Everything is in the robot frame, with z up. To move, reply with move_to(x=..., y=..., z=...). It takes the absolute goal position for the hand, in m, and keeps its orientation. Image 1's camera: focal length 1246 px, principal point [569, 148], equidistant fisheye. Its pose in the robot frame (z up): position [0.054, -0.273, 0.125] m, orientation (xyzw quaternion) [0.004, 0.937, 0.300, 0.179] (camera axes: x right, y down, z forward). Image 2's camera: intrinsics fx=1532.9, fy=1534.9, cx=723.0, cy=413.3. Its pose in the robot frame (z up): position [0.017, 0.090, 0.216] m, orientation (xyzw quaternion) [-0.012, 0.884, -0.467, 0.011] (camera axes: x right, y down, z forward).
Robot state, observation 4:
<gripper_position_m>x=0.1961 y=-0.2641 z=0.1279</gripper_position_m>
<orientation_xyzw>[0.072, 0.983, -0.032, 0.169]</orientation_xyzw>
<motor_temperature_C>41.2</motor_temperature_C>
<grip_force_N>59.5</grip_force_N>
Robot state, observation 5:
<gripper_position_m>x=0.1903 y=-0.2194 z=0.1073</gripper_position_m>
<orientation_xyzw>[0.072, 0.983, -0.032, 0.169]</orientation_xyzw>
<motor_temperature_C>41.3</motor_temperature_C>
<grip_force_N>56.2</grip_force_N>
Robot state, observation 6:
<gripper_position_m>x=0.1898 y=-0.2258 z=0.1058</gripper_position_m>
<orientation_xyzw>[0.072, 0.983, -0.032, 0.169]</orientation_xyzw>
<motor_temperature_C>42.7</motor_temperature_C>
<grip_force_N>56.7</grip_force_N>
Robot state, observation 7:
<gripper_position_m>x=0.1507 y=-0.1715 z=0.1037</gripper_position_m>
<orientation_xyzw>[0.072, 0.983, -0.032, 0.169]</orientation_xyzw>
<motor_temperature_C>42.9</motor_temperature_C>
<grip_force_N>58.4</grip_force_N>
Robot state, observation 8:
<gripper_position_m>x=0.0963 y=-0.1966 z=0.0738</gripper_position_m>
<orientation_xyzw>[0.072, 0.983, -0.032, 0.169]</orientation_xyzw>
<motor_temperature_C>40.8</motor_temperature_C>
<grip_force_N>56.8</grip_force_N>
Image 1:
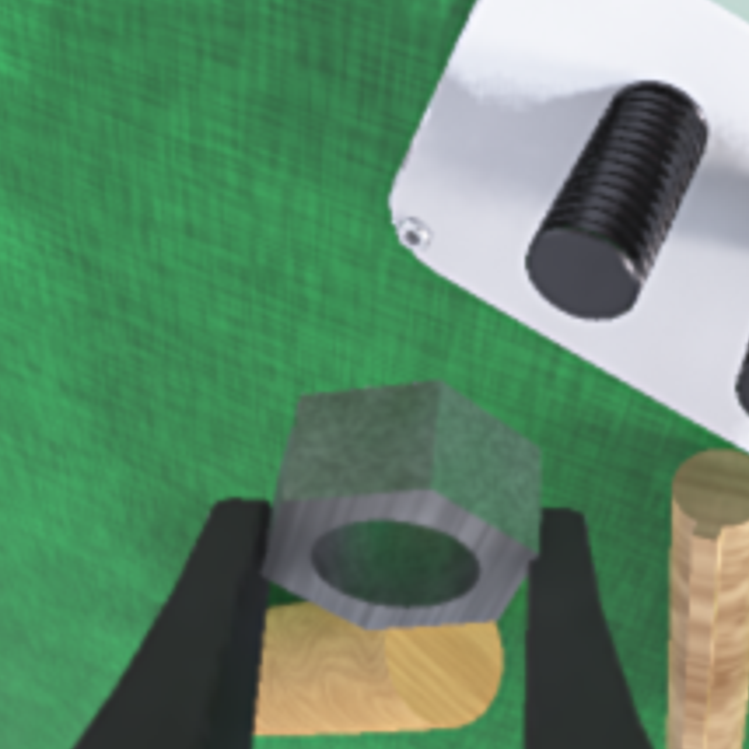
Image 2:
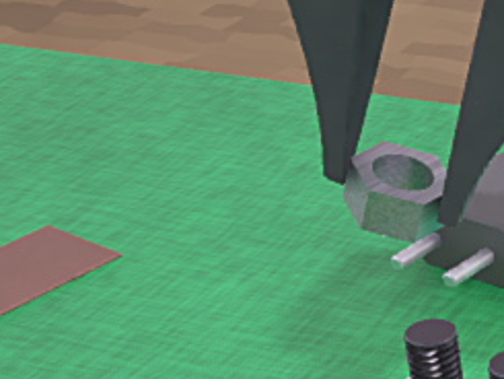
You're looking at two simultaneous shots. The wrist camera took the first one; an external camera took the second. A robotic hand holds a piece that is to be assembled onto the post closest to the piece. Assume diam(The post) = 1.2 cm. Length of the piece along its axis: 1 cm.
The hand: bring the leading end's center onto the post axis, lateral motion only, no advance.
move_to(x=0.0913, y=-0.1937, z=0.0738)
